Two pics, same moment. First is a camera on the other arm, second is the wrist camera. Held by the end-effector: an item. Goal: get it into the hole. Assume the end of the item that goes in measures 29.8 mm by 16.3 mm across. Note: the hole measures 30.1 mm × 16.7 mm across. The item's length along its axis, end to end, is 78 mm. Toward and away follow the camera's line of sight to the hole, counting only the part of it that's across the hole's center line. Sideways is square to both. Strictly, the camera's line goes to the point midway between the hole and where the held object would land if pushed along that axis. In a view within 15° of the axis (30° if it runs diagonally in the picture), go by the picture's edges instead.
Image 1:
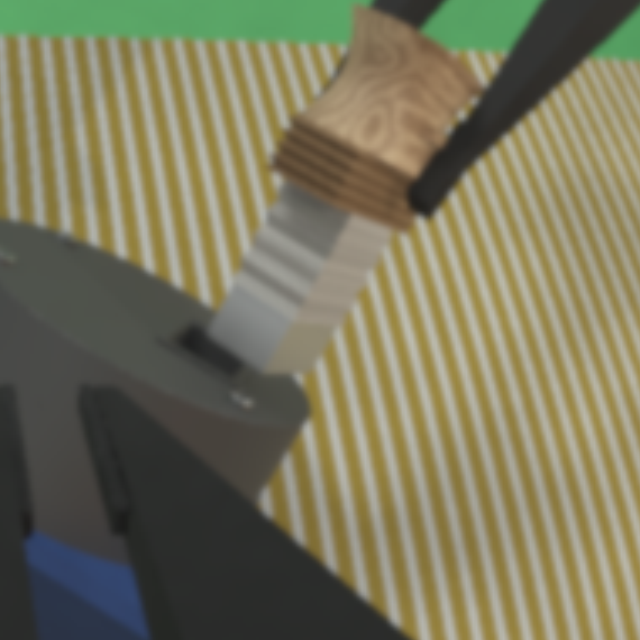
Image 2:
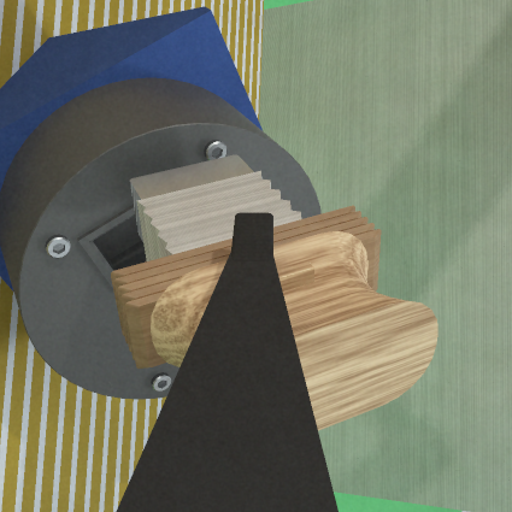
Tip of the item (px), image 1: (259, 356)
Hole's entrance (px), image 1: (212, 347)
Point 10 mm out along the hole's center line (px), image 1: (233, 312)
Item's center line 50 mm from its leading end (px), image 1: (365, 161)
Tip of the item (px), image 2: (186, 192)
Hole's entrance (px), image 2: (154, 235)
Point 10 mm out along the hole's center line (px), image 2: (165, 252)
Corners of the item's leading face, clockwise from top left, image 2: (131, 178), (233, 154), (237, 204), (139, 229)
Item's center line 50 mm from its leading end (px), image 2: (262, 295)
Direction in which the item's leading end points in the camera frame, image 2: [-0.43, -0.50, 0.75]
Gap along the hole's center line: 7.2 mm
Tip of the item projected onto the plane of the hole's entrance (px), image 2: (177, 181)
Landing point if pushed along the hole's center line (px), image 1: (244, 382)
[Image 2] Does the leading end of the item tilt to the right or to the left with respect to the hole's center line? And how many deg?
Right, 2°
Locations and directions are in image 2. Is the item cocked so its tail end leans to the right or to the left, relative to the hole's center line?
Left
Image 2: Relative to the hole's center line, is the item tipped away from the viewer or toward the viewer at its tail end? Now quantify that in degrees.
0°
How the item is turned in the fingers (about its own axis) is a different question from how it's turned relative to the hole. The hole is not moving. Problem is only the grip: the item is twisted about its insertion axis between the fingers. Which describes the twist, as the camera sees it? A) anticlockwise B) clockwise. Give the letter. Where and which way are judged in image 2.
A
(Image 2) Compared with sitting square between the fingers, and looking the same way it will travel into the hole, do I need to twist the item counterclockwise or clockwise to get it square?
clockwise
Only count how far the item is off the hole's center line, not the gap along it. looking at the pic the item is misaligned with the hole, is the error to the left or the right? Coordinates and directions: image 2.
to the right
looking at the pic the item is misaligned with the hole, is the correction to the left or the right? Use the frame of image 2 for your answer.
to the left
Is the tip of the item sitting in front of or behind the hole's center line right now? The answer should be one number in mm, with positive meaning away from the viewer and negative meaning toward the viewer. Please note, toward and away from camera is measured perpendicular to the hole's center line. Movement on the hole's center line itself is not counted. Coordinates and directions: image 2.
-10.0
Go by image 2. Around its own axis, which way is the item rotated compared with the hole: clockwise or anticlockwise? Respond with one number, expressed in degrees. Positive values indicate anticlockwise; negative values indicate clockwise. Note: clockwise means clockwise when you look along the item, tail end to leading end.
-19
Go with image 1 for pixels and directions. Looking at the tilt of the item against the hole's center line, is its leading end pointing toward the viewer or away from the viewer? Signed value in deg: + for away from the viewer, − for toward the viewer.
-2
